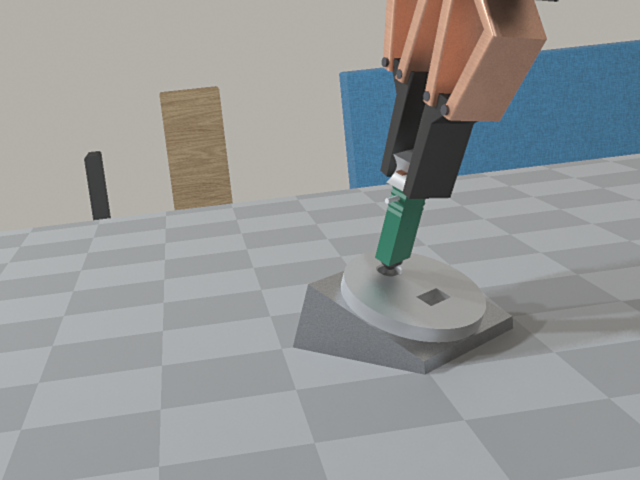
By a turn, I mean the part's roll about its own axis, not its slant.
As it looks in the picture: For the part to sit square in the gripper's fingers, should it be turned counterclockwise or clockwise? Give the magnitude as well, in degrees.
22 degrees clockwise

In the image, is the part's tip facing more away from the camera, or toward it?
Away

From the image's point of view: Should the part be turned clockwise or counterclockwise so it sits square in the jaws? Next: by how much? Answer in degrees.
22 degrees clockwise

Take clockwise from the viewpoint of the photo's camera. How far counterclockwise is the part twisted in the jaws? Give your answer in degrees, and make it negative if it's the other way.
22

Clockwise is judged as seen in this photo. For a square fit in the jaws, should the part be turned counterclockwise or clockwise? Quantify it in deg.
22 degrees clockwise
